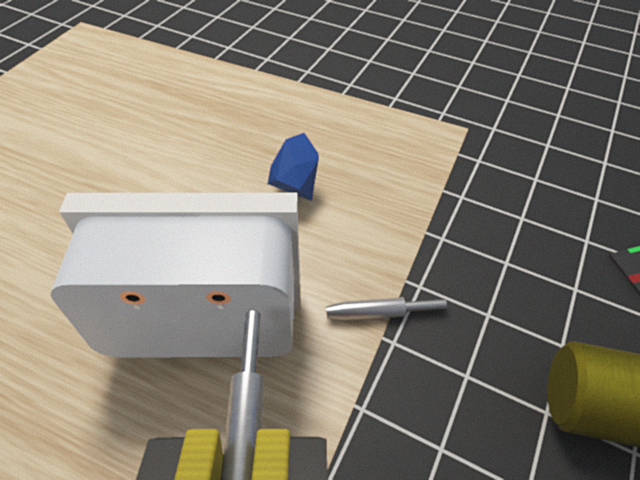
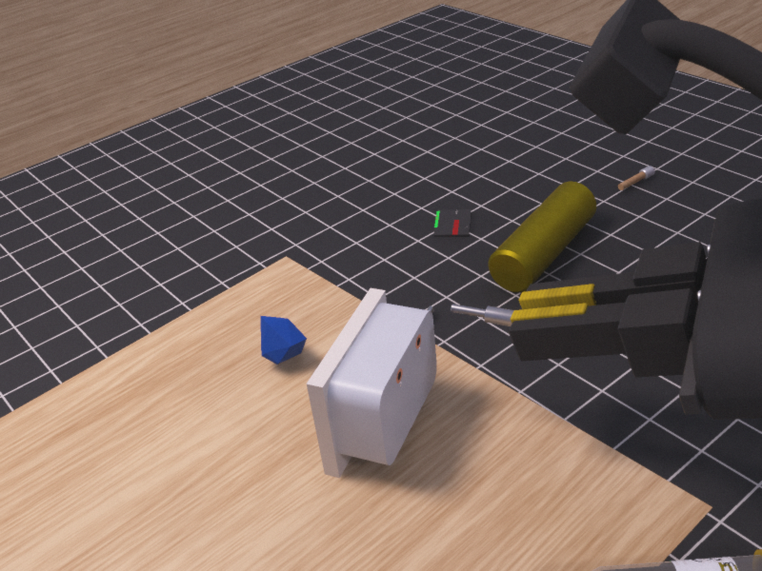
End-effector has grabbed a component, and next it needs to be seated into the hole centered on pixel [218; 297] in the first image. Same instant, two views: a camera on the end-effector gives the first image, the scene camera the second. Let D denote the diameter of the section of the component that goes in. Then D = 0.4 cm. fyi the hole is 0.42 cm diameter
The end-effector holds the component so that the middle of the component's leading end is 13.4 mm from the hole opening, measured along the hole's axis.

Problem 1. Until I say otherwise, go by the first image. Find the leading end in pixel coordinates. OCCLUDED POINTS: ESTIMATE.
[253, 312]
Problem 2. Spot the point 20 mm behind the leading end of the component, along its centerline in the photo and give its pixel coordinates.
[247, 386]
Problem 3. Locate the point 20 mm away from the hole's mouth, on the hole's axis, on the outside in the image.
[209, 359]
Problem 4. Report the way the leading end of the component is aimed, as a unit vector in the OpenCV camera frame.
[-0.01, -0.79, 0.61]
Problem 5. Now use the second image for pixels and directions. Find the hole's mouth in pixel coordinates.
[418, 341]
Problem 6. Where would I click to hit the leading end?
[451, 307]
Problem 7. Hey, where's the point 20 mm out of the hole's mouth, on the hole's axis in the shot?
[457, 348]
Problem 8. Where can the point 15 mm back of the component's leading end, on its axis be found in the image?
[480, 312]
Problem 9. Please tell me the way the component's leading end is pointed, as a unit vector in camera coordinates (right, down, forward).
[-0.92, -0.16, 0.36]
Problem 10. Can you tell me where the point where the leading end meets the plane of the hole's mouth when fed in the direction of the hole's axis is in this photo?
[425, 303]
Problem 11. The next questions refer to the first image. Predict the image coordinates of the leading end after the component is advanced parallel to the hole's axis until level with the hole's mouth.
[256, 270]
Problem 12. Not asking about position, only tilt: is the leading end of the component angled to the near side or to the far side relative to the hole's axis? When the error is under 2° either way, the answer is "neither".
neither
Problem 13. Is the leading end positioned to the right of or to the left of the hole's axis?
Right
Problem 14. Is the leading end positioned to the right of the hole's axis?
Yes
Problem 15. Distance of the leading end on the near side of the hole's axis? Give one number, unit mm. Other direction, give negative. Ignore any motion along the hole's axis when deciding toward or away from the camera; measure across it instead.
16.3
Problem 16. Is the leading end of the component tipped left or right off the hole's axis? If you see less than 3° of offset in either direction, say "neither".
neither
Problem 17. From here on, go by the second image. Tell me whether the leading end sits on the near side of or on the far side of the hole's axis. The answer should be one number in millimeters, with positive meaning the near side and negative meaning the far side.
-0.4
